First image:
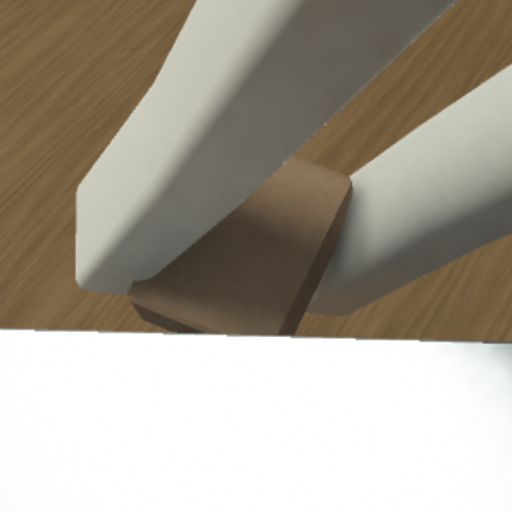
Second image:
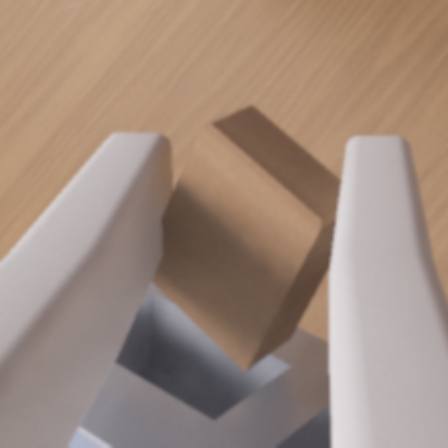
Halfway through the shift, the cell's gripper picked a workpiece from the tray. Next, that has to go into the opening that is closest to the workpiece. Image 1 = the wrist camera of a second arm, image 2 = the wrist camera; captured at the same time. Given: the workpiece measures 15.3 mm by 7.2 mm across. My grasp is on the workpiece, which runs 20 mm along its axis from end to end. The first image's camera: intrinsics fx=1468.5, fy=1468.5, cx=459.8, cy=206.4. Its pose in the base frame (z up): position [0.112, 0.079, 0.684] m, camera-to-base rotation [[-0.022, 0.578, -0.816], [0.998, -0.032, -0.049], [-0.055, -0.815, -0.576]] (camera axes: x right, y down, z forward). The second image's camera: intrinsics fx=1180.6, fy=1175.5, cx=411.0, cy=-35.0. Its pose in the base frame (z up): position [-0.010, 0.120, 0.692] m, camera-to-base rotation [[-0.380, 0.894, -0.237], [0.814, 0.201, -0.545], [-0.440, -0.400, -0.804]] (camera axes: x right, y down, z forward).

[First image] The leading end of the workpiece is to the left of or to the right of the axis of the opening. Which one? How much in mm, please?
1.9 mm right

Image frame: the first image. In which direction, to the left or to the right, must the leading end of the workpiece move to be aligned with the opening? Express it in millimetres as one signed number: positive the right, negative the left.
-1.9

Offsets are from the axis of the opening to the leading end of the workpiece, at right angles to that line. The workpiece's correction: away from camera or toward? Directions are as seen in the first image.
Toward the camera.

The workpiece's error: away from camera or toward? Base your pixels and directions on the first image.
Away from the camera.

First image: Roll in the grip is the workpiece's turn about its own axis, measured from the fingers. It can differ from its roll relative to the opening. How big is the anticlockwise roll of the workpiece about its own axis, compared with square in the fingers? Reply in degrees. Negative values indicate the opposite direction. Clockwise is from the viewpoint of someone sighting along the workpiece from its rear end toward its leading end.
-35
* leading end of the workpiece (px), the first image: (200, 337)
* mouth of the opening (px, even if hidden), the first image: (177, 372)
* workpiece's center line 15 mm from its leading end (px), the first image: (266, 207)
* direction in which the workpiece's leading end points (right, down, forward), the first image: [-0.39, 0.86, -0.33]
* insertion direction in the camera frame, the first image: [-0.03, 0.94, -0.35]
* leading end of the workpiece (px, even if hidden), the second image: (213, 307)
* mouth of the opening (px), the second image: (181, 351)
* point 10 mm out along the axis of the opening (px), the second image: (187, 264)
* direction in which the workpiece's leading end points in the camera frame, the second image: [-0.41, 0.81, 0.43]
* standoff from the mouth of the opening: 4.3 mm
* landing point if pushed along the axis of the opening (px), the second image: (210, 344)
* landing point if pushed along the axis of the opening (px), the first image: (196, 380)

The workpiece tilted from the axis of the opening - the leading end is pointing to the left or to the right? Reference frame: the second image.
left
